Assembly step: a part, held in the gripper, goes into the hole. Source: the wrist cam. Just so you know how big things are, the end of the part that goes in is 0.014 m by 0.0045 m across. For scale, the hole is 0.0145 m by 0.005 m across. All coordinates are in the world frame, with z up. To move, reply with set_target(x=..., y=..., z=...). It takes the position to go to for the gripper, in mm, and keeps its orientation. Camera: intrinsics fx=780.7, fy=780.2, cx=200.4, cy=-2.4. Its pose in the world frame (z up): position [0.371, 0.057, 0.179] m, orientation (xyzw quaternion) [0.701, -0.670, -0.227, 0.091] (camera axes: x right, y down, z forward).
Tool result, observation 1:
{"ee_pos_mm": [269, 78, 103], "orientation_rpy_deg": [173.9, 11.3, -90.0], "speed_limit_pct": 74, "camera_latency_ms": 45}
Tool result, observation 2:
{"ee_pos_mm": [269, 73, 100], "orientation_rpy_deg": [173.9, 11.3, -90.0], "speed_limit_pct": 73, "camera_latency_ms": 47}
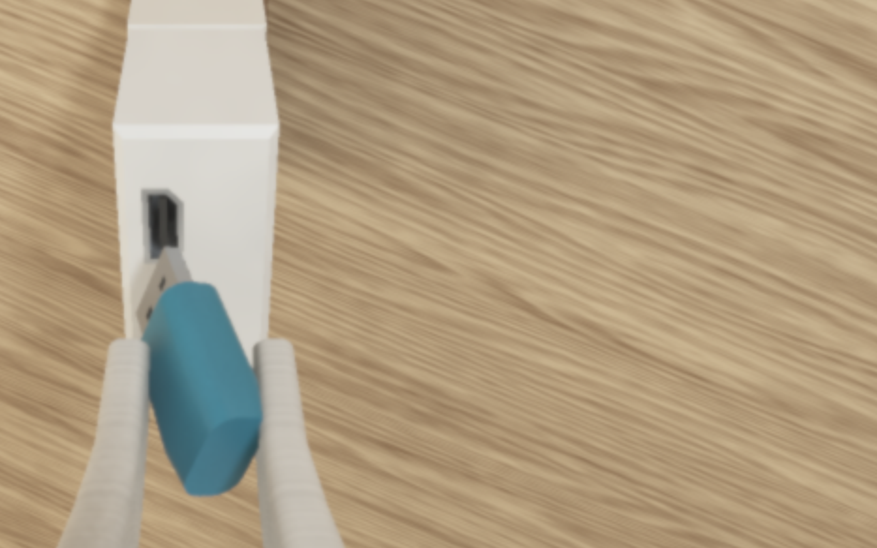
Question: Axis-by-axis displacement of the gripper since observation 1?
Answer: [0, -5, -3]
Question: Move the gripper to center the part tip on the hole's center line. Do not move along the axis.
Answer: set_target(x=273, y=73, z=100)
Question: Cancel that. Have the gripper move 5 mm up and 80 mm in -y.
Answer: set_target(x=269, y=-7, z=105)
